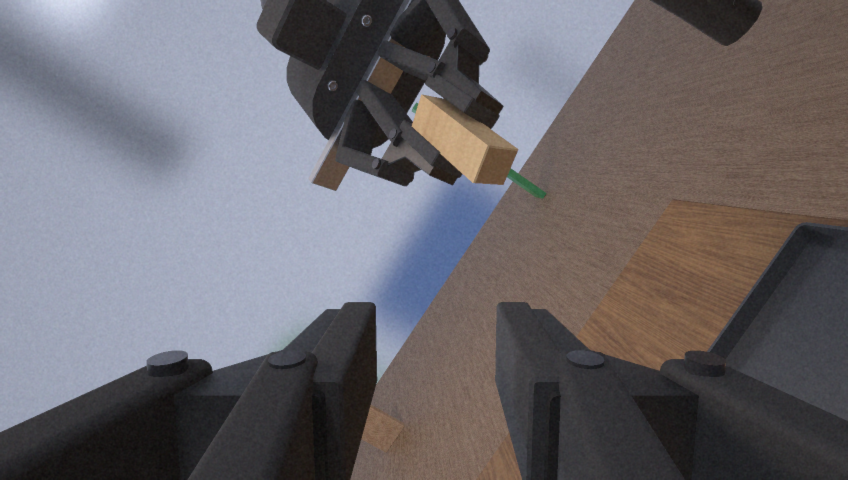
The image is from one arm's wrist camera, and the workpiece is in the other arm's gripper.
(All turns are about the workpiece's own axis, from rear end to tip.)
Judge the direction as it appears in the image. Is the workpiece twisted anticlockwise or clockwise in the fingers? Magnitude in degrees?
anticlockwise, 16 degrees

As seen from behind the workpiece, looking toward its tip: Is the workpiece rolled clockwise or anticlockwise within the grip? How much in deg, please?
clockwise, 16 degrees

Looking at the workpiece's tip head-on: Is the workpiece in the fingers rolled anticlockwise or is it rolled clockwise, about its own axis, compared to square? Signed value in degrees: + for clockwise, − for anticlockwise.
-16
